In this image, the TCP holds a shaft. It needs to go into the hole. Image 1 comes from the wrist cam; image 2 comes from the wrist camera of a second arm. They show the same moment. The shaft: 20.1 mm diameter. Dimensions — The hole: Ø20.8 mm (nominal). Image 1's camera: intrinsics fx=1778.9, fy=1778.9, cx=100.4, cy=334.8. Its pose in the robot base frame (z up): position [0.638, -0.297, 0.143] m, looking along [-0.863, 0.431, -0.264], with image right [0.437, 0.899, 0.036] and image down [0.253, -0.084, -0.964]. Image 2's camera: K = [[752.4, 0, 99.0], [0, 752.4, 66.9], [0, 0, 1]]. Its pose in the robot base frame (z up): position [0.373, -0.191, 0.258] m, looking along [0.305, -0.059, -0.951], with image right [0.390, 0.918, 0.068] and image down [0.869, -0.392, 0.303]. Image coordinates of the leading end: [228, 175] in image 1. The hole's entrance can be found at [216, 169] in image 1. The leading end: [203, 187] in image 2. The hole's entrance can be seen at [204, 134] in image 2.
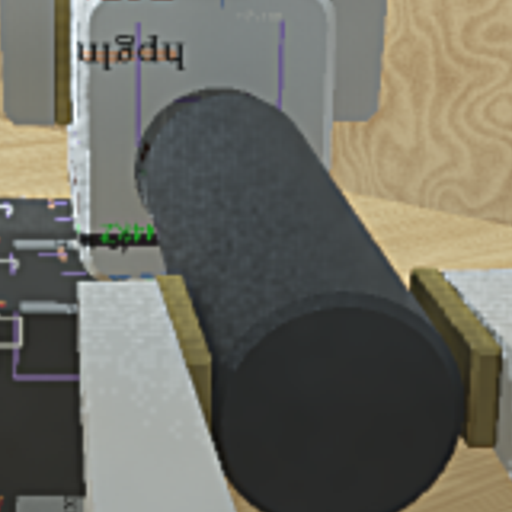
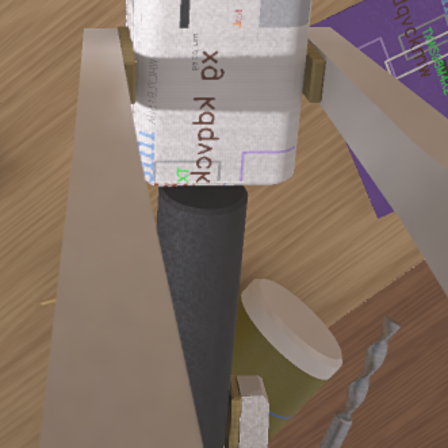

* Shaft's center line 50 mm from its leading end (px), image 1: [286, 305]
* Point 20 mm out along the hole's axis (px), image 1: [236, 209]
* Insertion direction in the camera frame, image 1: [-0.05, -0.32, 0.94]
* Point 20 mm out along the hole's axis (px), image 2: [200, 212]
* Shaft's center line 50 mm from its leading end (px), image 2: [190, 362]
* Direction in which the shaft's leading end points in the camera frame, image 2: [0.01, -0.93, -0.36]
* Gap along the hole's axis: 12.2 mm
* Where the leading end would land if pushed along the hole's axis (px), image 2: [205, 138]
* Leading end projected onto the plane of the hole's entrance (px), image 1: [216, 152]
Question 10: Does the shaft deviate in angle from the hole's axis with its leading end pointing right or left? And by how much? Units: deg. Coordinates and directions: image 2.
Right, 1°
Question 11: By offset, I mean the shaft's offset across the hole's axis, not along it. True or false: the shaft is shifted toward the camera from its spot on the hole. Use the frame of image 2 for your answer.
True
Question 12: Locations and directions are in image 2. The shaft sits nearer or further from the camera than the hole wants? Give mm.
Nearer, 2.1 mm.
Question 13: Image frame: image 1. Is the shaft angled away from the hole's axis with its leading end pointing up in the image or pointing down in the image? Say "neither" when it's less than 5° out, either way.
neither
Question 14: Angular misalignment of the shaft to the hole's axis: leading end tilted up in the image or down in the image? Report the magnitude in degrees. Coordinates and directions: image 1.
0°
